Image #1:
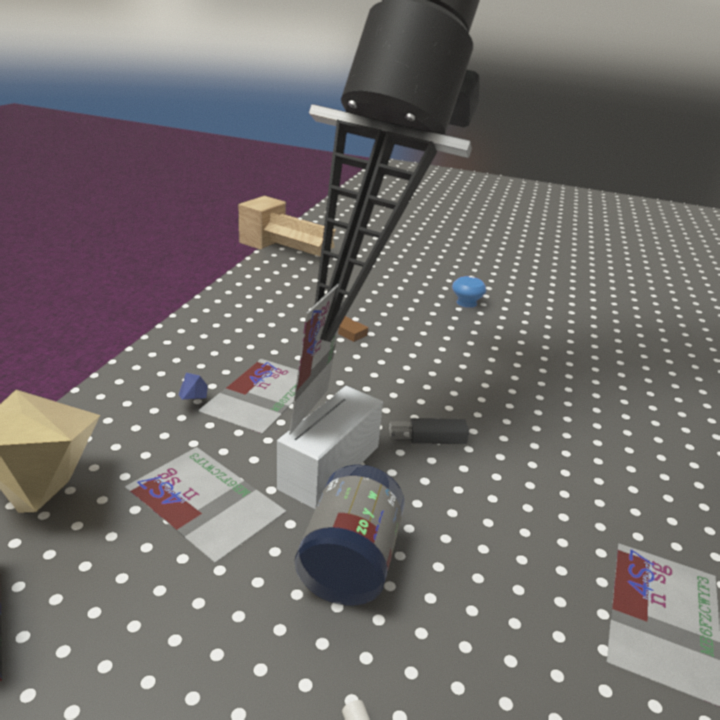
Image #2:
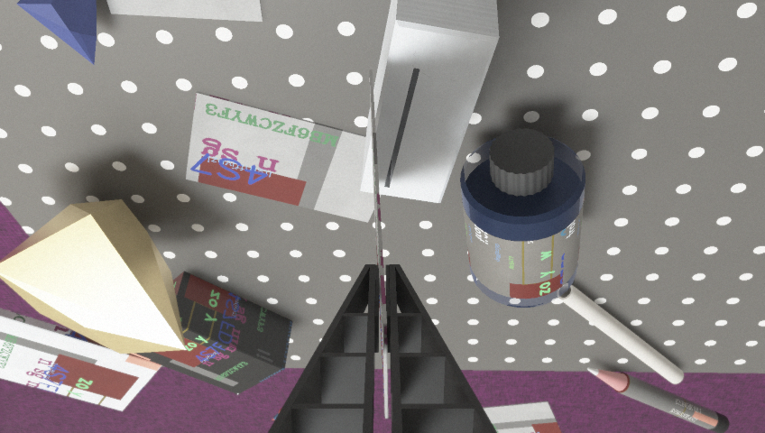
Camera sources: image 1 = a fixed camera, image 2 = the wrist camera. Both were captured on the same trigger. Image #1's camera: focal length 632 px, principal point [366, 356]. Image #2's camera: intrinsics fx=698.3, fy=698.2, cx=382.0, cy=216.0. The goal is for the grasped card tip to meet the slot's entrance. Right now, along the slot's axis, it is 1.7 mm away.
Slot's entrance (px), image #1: [321, 418]
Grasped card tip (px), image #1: [309, 411]
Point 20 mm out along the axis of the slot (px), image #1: [322, 392]
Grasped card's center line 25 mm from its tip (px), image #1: [314, 380]
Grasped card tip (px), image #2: [372, 133]
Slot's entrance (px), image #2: [400, 133]
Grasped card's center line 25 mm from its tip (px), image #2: [375, 191]
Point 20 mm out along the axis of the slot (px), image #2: [397, 178]
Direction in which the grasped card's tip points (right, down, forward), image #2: [-0.05, -0.79, 0.62]
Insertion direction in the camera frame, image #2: [0.06, -0.78, 0.63]
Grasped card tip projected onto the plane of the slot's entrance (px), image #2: [373, 129]
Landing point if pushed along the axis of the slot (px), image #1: [309, 413]
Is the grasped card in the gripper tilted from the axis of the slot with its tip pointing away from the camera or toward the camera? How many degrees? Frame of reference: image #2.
1° toward
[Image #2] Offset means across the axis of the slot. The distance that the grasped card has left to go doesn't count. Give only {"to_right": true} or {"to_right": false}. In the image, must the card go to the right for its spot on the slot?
{"to_right": true}
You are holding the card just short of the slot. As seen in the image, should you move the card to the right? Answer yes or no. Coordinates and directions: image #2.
Yes
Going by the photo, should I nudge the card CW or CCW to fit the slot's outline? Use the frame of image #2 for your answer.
Nudge it 10° CW.
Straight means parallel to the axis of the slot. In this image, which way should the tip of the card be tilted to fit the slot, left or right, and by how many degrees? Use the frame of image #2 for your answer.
Right, 6 degrees
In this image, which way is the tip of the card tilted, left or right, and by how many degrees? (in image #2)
Left, 6 degrees
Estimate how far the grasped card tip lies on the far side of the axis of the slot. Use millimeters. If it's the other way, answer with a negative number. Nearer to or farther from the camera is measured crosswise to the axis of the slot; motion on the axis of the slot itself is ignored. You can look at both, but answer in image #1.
4.8
